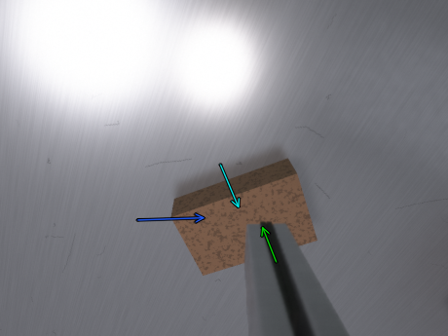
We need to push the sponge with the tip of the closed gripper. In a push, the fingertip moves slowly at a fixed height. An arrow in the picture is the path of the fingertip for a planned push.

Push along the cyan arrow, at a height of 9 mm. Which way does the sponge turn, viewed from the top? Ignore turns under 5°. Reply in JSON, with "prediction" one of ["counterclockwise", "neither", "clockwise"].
{"prediction": "neither"}
